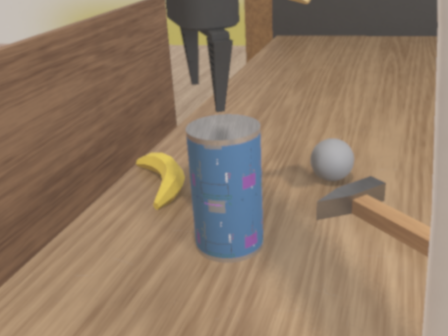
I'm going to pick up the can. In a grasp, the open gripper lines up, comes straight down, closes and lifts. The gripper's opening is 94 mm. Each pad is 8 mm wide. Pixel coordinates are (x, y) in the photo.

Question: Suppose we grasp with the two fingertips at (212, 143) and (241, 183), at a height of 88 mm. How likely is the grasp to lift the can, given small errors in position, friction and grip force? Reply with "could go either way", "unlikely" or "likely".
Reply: likely
